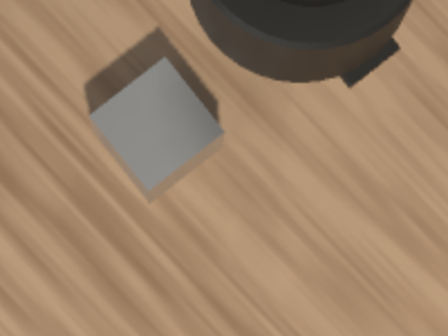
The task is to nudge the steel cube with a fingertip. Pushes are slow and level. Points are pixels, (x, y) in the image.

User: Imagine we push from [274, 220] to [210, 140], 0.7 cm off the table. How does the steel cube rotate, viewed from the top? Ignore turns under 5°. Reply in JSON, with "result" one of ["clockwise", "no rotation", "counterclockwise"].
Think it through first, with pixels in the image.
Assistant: In the image, it goes mostly up.
The center of mass is at [157, 131]. Projected to the push's height, it's at [157, 136].
The push's line passes right of the center of mass.
Pushing up, right of the center of mass, turns it counterclockwise.
Answer: {"result": "counterclockwise"}
